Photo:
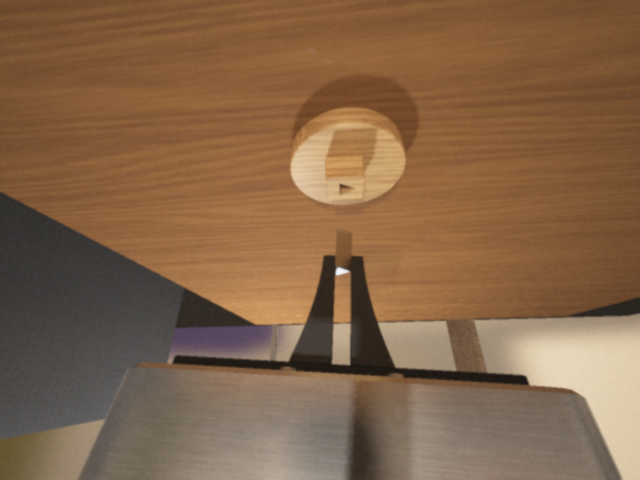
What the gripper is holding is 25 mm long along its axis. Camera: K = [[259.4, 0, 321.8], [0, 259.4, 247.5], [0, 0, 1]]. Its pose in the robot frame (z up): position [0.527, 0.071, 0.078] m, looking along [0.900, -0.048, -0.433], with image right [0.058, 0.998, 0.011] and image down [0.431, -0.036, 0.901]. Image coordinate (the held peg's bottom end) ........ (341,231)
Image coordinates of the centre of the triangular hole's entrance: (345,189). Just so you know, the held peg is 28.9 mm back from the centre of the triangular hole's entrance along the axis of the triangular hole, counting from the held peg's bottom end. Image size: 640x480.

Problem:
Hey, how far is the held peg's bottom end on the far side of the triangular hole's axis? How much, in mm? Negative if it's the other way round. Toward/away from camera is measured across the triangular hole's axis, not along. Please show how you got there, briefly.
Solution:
Tip at (341,231), triangular hole at (345,189)
Gap along the axis ≈ 28.9 mm
Pushed straight in, it lands at (339,189)
Its miss has a component of 0.4 px to the near side
Scale that way ≈ 1.07 px/mm
Offset = 0.4 / 1.07 = 0.4 mm
Answer: -0.4
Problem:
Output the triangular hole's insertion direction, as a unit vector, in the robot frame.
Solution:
[0.00, 0.00, -1.00]
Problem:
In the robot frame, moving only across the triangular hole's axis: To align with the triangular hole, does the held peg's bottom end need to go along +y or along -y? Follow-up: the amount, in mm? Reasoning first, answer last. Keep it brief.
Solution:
Move right ≈ 3.2 mm, along [-0.05, 1.00, 0.00]
Move to the far side ≈ 0.4 mm, along [1.00, 0.05, 0.00]
y: 3.2 × 1.0 + 0.4 × 0.05 = 3.2 mm
Answer: +y, 3.2 mm
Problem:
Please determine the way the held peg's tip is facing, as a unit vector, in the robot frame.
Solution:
[0.18, 0.07, -0.98]
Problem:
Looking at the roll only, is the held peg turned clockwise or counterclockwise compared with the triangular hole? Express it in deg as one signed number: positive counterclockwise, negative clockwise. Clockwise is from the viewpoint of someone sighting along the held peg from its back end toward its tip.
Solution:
0
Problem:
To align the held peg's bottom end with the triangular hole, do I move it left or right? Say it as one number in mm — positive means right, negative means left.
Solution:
3.2
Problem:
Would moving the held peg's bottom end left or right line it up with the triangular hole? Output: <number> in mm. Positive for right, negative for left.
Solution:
3.2
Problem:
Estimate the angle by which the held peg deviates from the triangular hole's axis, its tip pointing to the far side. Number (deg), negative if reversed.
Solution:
10
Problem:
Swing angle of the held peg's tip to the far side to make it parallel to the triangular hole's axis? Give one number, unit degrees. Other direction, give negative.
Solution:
-10
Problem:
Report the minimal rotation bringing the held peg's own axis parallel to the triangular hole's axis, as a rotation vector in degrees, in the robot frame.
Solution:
[-4, 10, 0]
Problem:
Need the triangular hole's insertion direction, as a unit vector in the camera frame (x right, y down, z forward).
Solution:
[-0.01, -0.90, 0.43]
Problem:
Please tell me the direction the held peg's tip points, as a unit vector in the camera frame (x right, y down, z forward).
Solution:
[0.06, -0.81, 0.58]
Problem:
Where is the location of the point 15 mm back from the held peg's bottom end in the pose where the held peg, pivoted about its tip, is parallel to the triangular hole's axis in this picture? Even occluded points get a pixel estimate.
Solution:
(343,257)
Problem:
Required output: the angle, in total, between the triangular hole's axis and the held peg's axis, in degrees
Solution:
11°
